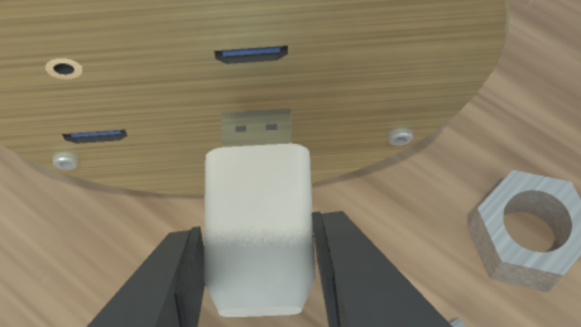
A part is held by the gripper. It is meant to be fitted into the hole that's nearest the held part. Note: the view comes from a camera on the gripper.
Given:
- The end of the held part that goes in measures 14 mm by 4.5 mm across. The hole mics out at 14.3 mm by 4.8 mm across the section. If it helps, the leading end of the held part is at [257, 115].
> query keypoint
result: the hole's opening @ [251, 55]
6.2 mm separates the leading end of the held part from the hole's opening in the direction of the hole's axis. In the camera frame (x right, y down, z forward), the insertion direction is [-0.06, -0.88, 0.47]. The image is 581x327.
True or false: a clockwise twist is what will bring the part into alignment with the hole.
True
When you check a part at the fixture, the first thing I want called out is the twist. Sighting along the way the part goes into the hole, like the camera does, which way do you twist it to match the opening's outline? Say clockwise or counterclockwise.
clockwise
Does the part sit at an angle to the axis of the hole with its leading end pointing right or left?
Right
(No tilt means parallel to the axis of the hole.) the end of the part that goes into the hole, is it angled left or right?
right
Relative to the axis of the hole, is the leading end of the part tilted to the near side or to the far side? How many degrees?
Near side, 1°
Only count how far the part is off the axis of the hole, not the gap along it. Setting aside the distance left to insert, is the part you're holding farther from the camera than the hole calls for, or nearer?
Farther
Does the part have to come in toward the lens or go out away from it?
in
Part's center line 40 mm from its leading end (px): [259, 304]
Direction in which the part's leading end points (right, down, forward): [-0.02, -0.89, 0.45]
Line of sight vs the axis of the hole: 55°
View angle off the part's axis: 60°
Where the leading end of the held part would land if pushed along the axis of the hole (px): [255, 90]
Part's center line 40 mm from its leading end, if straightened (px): [269, 302]
